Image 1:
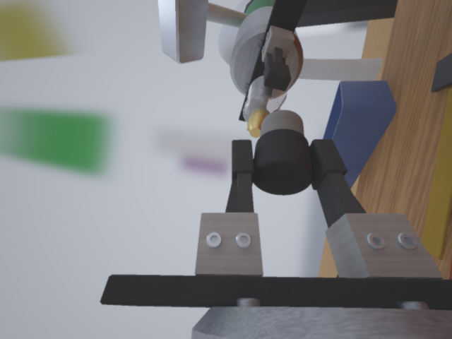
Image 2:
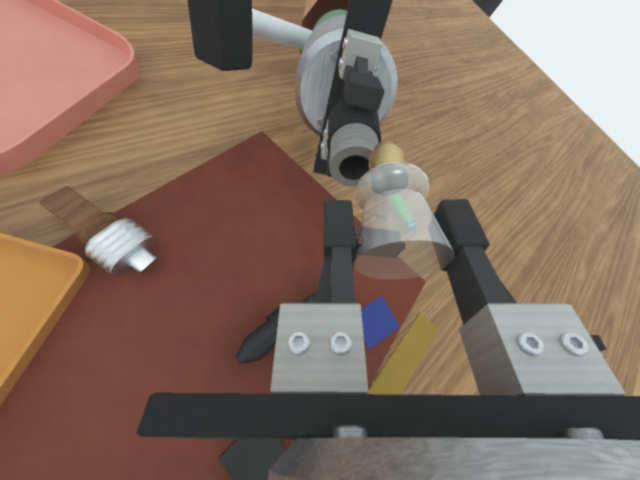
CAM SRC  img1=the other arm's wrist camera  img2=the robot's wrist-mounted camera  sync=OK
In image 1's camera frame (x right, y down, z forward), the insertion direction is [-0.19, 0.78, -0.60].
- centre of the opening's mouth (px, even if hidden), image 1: (281, 127)
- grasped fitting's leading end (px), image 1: (255, 133)
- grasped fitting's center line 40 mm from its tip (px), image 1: (266, 97)
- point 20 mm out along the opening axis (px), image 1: (282, 104)
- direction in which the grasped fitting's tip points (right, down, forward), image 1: [-0.28, 0.72, -0.63]
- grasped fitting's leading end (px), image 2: (384, 148)
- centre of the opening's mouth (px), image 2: (354, 168)
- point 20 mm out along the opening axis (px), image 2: (356, 206)
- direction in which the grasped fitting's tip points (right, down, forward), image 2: [0.01, -0.88, 0.48]
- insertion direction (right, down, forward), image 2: [0.05, -0.83, 0.56]
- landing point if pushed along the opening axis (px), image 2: (383, 145)
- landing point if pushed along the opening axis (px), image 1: (255, 134)
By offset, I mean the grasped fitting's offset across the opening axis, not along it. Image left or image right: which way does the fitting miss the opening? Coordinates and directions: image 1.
Image left
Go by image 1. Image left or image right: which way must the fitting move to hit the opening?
Image right
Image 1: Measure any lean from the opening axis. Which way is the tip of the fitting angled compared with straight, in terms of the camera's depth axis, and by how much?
Toward the camera, 4°
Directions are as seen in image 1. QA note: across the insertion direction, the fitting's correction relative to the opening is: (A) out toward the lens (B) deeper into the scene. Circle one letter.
A
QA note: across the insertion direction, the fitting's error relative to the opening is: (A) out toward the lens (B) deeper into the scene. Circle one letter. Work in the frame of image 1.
B
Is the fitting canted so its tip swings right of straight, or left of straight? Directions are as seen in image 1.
Left
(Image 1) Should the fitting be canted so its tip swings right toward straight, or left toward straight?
Right
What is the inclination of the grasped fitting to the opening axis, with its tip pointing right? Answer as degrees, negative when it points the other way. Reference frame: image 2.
-1
